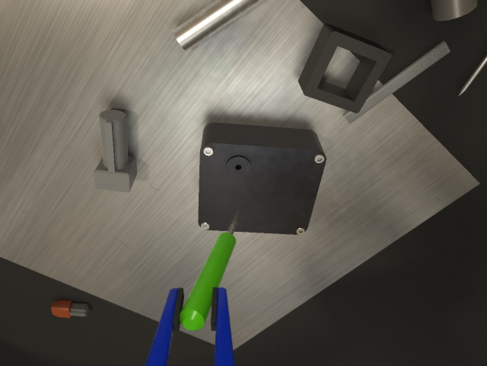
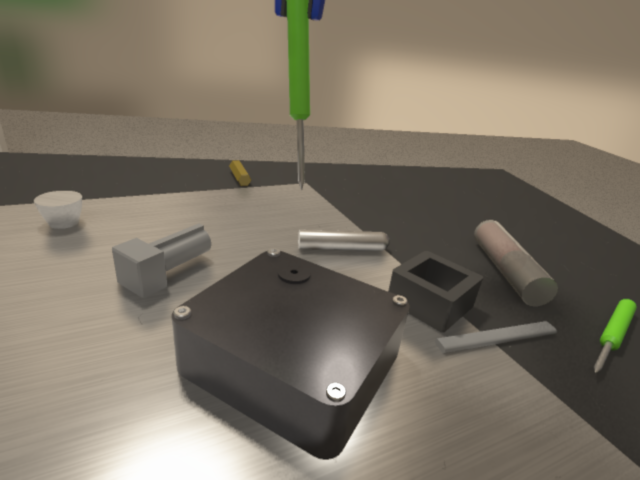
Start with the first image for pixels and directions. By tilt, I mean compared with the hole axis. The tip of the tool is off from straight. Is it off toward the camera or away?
away
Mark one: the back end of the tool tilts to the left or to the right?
left
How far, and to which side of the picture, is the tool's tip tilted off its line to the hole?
12° to the right
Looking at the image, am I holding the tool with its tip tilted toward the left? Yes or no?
No
